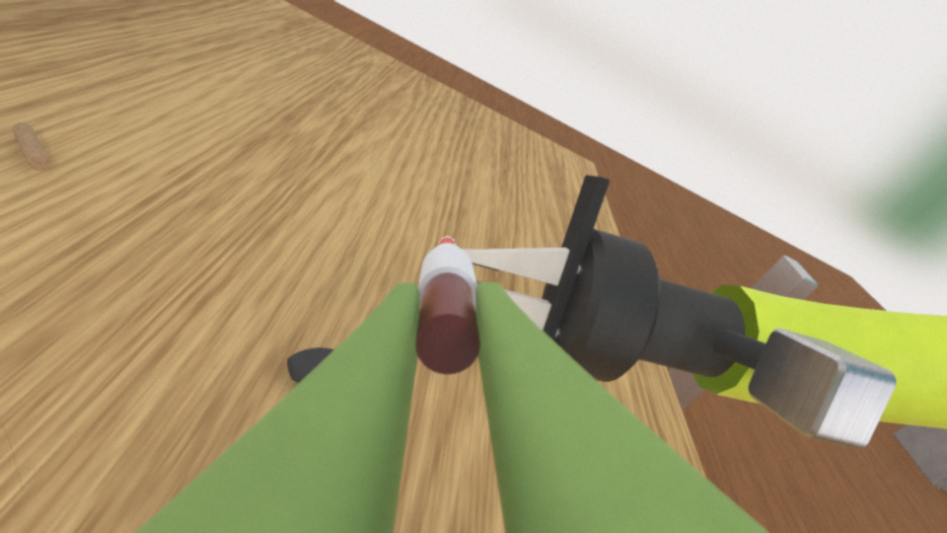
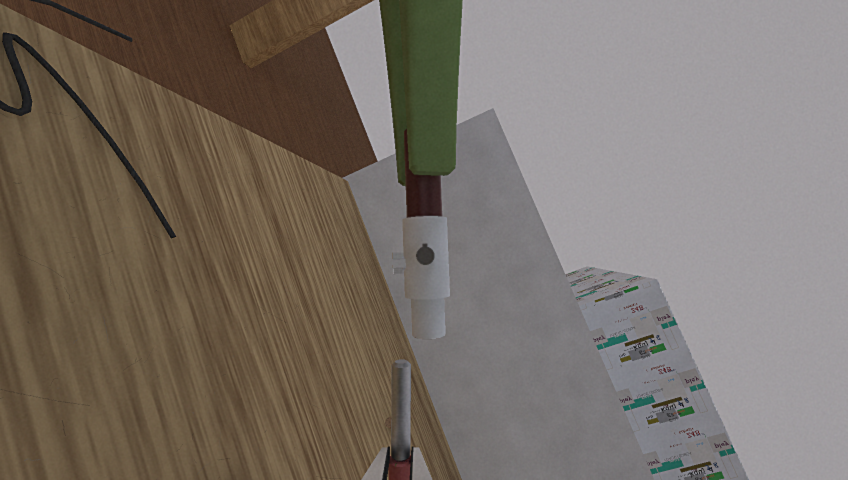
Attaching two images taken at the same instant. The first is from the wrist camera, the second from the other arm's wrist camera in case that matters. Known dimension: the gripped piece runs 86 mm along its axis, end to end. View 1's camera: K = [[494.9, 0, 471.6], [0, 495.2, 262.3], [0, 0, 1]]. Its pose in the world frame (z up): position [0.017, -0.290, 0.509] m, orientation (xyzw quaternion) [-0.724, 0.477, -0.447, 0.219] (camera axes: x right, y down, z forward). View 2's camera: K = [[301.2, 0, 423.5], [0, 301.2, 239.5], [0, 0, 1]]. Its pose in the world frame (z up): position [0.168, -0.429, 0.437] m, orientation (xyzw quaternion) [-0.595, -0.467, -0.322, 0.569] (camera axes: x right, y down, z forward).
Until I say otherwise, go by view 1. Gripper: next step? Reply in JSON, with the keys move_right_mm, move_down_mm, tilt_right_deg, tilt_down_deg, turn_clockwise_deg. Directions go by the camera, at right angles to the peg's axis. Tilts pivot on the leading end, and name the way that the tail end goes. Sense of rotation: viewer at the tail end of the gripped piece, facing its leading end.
{"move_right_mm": -3.0, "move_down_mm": 11.0, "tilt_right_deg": -2, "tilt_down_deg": -3, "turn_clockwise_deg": 0}
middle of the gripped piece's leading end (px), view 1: (447, 259)
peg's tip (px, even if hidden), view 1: (441, 280)
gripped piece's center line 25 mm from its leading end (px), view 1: (447, 276)
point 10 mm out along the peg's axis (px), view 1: (440, 286)
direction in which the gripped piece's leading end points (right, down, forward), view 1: [-0.05, -0.24, 0.97]
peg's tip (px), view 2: (401, 361)
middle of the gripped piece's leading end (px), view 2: (428, 334)
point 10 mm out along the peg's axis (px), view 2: (401, 336)
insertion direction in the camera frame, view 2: [0.00, 1.00, -0.08]
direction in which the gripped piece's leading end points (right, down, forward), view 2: [0.04, 1.00, -0.05]
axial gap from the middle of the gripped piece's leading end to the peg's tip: 10.7 mm
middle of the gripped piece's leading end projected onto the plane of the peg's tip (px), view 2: (428, 361)
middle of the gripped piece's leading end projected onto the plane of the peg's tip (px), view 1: (447, 255)
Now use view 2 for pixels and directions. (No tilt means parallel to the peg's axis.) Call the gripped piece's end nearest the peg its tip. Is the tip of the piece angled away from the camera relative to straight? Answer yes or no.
yes
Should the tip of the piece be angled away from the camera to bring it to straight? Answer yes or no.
no
